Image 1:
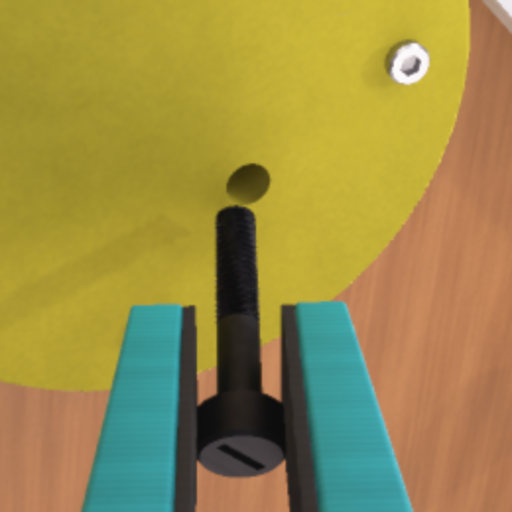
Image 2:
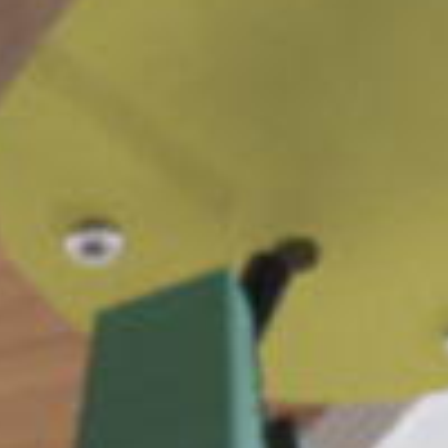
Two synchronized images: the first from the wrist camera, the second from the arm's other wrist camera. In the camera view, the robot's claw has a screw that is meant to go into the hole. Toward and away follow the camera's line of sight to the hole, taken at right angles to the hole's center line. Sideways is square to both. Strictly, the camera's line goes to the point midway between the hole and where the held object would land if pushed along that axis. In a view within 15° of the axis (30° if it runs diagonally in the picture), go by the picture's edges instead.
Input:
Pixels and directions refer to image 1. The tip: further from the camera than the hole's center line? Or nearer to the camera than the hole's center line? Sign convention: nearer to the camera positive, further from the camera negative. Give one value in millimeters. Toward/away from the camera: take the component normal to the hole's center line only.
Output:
-0.5
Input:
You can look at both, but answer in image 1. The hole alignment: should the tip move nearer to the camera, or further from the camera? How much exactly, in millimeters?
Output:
nearer, 0.5 mm
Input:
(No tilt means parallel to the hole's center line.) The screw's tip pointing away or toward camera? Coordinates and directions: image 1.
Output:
toward
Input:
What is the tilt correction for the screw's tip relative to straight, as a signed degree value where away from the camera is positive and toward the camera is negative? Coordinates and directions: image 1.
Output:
+10°
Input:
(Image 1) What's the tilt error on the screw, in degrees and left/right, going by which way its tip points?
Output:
24° right
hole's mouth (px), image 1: [248, 184]
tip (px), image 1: [235, 217]
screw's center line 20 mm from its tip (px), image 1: [240, 412]
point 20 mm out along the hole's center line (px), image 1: [327, 307]
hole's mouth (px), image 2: [294, 255]
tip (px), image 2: [270, 268]
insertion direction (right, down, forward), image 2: [-0.06, -0.55, 0.83]
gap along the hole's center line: 2.5 mm
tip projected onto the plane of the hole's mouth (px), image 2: [267, 244]
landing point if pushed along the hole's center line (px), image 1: [227, 203]
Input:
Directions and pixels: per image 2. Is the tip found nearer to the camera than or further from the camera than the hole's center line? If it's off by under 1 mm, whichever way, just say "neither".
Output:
nearer
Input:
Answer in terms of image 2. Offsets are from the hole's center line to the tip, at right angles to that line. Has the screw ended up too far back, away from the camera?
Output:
No
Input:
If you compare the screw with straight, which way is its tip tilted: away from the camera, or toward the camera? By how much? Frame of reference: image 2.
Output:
Away from the camera, 13 degrees
